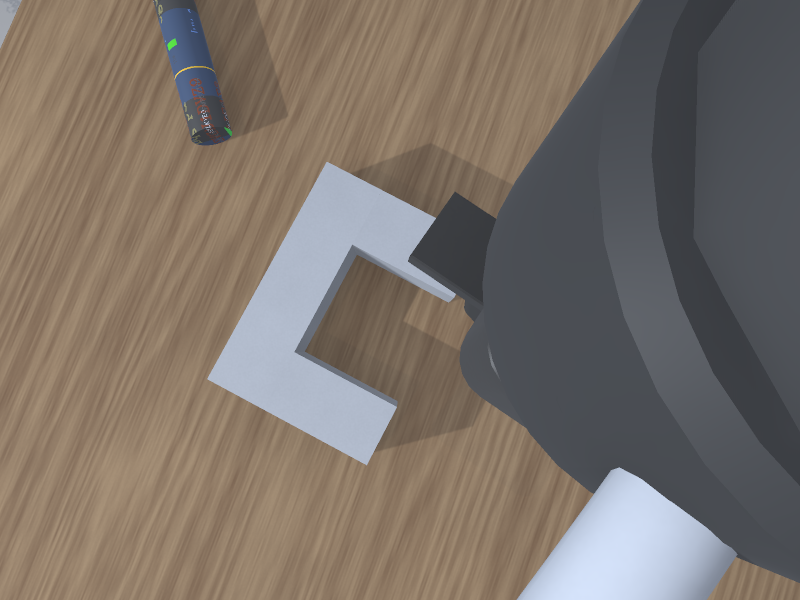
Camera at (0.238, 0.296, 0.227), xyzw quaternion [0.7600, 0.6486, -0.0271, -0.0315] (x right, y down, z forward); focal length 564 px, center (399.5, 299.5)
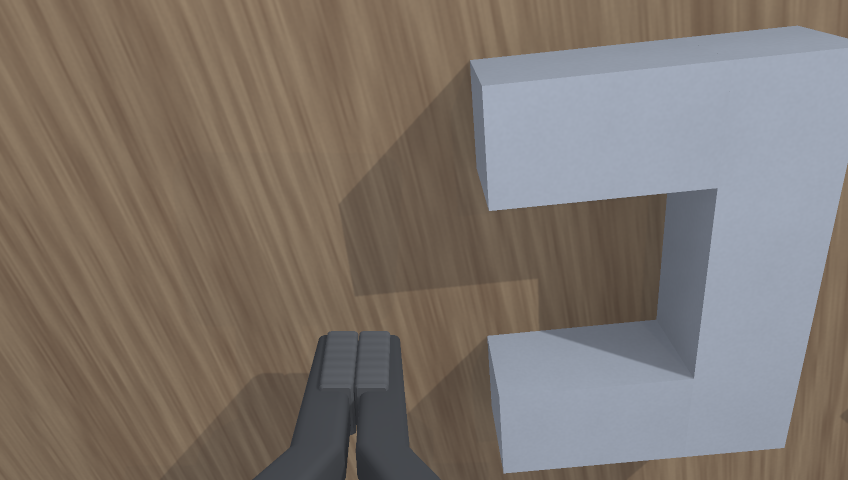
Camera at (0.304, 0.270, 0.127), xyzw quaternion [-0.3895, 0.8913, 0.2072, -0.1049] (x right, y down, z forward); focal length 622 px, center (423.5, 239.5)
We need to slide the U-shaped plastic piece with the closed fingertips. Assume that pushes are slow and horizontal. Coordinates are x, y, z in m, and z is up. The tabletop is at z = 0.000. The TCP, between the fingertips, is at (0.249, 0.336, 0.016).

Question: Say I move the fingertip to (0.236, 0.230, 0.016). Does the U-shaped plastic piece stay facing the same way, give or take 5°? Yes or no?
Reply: No

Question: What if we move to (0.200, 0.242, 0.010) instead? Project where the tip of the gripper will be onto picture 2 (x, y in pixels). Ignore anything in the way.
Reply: (835, 229)
